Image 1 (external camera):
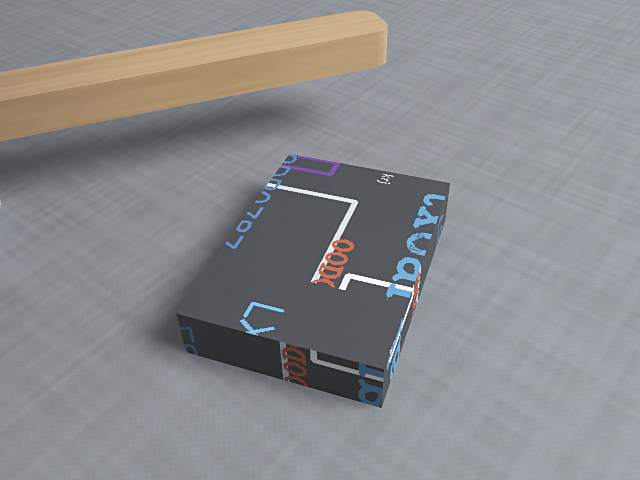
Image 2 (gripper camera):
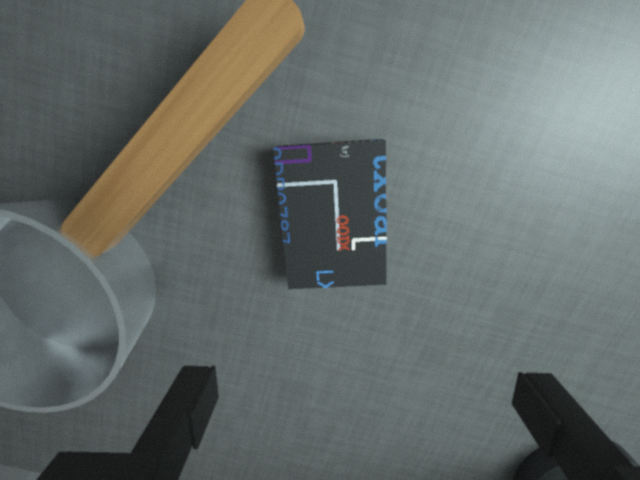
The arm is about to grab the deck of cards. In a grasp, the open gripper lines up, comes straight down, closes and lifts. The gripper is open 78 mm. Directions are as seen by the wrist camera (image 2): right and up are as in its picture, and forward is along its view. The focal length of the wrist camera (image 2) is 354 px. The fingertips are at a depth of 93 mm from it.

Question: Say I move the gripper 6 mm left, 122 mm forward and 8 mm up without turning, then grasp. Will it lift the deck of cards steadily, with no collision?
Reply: No
